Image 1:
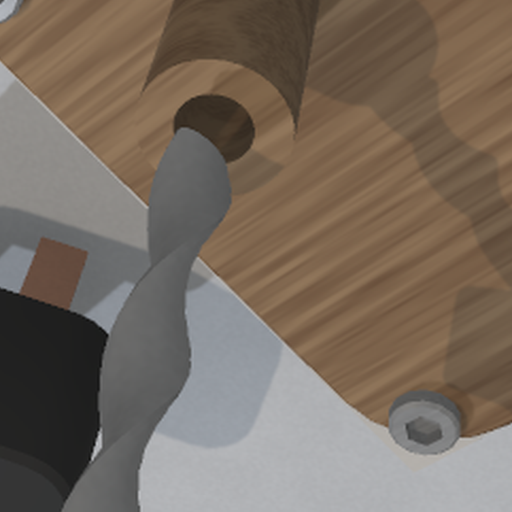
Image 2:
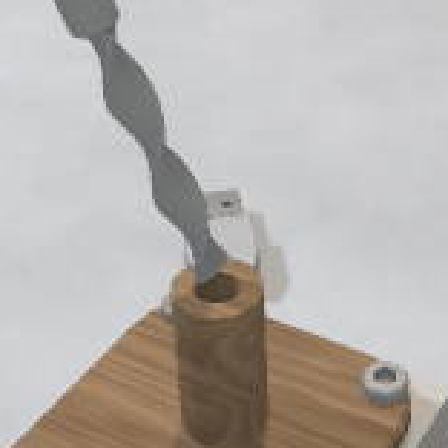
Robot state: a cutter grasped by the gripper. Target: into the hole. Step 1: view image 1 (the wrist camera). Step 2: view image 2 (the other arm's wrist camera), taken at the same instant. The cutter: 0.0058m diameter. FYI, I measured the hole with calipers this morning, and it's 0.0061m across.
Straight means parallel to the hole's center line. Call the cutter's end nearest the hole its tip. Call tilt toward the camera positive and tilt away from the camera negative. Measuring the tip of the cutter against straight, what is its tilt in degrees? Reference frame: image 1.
+17.3°
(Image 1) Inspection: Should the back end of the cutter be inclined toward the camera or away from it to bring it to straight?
The back end should be inclined 17.3° toward the camera.
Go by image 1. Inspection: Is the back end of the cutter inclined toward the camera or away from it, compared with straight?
The back end is inclined 17.3° away from the camera.
